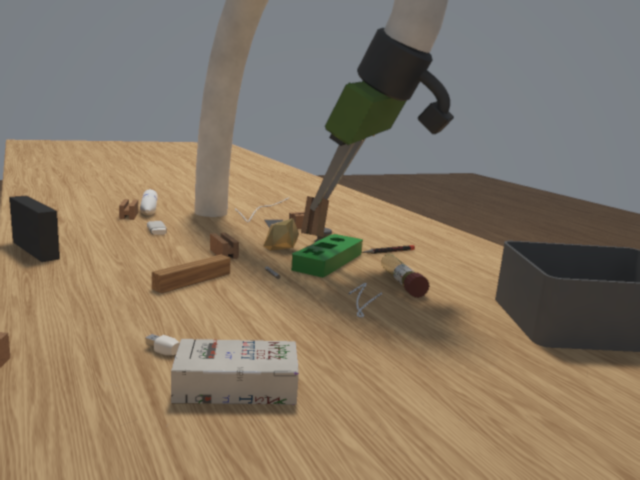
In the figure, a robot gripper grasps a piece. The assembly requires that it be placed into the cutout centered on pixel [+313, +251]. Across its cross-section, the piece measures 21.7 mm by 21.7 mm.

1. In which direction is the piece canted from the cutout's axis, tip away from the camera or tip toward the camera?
toward
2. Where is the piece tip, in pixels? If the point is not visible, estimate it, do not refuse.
[312, 235]
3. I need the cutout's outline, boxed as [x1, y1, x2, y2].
[301, 248, 325, 255]
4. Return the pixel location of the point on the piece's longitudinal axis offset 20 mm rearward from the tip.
[314, 219]
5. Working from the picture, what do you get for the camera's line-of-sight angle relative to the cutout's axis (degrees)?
73°
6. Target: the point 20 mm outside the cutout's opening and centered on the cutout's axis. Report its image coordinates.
[314, 236]
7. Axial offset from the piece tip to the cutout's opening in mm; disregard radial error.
13.7 mm
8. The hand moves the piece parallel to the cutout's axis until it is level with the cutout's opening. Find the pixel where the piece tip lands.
[311, 245]
